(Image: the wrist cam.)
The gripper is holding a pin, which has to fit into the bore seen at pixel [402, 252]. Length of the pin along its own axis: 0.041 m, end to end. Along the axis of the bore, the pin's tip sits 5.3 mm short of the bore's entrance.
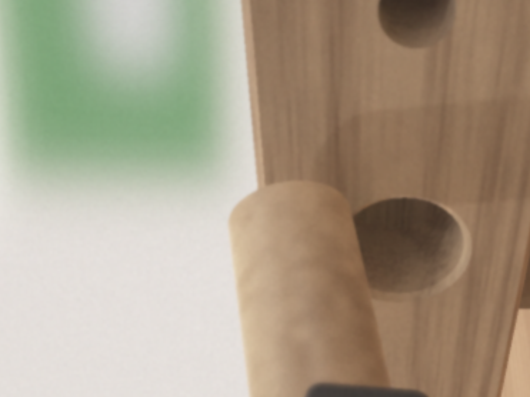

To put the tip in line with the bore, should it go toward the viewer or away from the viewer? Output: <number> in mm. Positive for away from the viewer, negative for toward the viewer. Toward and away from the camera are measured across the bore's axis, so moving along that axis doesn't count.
8.2
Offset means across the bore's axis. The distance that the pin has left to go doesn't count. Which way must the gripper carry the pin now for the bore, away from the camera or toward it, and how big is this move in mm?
Away from the camera, 8.2 mm.
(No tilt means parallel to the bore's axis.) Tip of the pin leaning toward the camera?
Yes
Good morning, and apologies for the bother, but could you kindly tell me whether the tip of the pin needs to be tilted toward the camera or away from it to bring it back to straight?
Away
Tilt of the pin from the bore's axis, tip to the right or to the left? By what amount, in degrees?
Left, 10 degrees
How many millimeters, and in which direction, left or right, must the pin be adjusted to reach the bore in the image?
10.4 mm, right
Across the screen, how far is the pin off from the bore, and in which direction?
10.4 mm to the left
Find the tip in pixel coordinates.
(290, 220)
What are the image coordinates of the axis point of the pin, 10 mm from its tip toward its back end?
(307, 318)
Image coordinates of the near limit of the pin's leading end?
(288, 181)
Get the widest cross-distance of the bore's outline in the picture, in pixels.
126 px
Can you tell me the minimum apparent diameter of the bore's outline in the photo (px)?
95 px
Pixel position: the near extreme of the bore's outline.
(404, 201)
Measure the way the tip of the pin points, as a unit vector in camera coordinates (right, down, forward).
[-0.24, -0.81, 0.54]
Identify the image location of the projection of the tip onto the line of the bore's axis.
(405, 288)
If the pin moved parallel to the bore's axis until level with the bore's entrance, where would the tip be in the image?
(293, 185)
